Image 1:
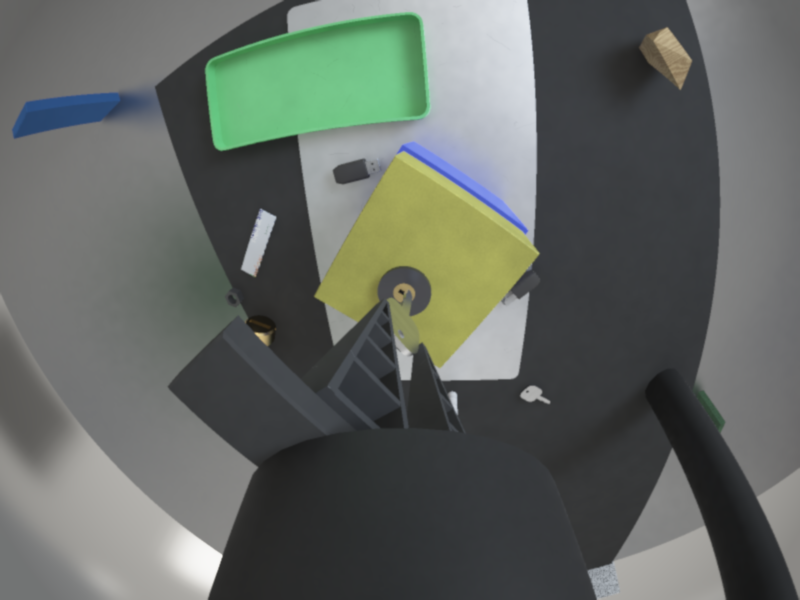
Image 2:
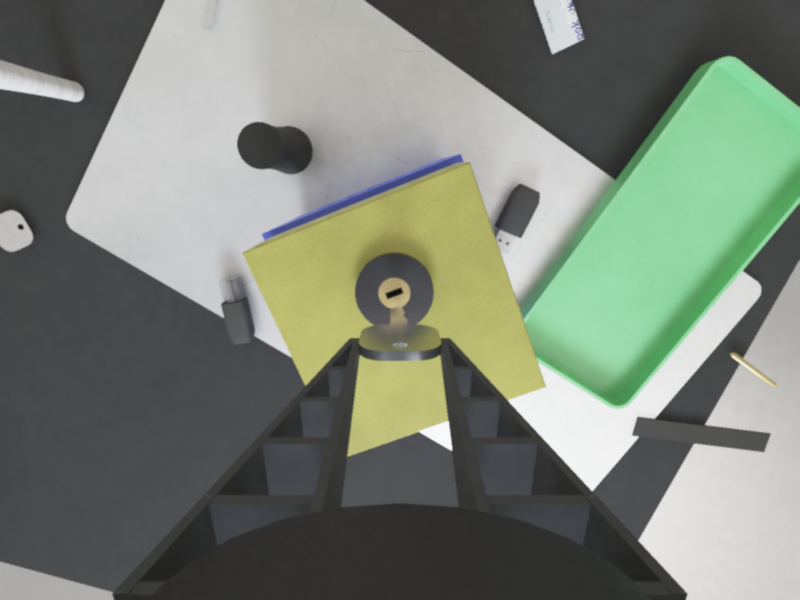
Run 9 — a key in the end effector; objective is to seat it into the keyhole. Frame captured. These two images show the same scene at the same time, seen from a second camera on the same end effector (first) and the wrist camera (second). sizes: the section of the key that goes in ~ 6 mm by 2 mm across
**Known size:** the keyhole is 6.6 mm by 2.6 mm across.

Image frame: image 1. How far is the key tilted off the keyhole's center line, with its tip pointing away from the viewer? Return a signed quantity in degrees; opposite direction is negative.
0.3
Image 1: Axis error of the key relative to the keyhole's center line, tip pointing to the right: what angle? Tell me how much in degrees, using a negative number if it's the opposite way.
0.6
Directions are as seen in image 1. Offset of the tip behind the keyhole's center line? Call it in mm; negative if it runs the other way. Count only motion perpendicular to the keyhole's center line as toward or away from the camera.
-5
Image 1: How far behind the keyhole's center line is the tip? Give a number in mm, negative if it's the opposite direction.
-5
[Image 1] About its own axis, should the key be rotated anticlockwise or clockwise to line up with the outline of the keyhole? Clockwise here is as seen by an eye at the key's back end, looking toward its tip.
anticlockwise
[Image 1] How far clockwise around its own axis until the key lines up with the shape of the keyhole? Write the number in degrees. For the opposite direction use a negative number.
-21.3
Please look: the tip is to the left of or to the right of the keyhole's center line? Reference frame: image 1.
right
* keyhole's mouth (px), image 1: (404, 293)
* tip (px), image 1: (408, 291)
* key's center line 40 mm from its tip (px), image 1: (398, 332)
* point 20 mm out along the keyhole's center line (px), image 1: (400, 311)
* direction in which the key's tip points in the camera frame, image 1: [0.12, -0.45, 0.89]
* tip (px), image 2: (398, 309)
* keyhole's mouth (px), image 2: (394, 293)
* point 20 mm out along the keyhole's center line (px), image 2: (393, 307)
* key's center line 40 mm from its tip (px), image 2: (400, 347)
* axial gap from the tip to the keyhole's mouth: 5 mm
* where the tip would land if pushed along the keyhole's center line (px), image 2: (398, 305)
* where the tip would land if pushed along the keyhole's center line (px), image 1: (409, 286)
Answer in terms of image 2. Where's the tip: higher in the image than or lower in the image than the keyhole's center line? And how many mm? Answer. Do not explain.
lower, 5 mm
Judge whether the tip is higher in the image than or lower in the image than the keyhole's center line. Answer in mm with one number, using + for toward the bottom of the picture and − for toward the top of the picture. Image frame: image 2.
5
